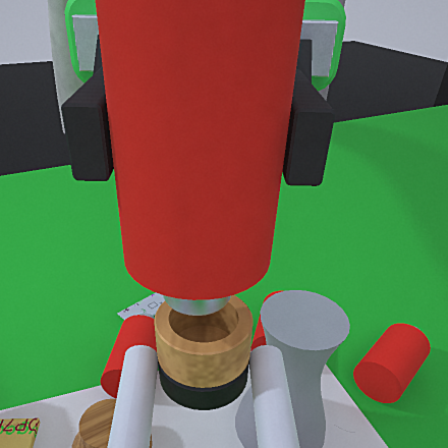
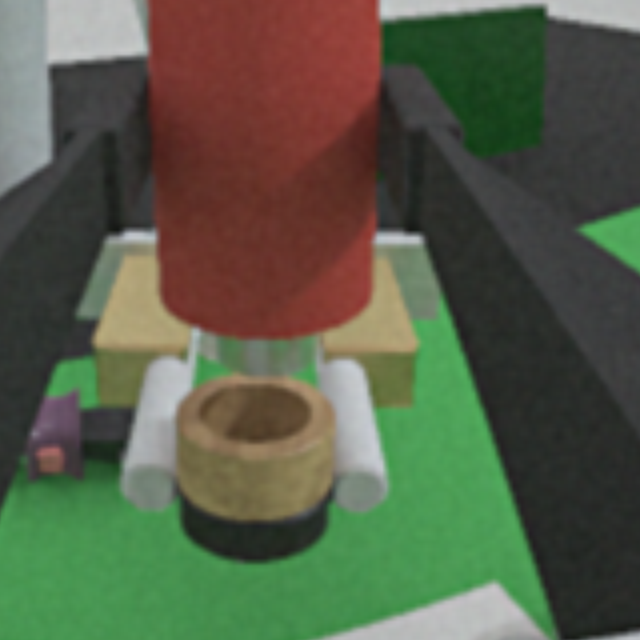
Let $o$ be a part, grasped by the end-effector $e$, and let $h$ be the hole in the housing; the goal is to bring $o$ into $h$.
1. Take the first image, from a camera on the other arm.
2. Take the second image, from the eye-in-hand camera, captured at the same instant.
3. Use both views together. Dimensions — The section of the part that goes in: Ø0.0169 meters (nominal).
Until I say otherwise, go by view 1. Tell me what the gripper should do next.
Move the part 2 mm right and 2 mm away from the camera. Then push it straight in.
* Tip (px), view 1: x=196, y=294
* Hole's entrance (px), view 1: x=203, y=317
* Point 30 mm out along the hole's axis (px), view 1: x=203, y=217
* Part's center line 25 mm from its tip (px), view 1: x=197, y=201
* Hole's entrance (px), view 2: x=255, y=411
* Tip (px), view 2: x=266, y=353
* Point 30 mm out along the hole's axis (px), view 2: x=256, y=245
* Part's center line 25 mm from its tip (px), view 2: x=265, y=210
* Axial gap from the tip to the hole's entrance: 10 mm
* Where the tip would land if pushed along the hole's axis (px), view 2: x=265, y=404
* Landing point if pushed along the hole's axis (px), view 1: x=197, y=323
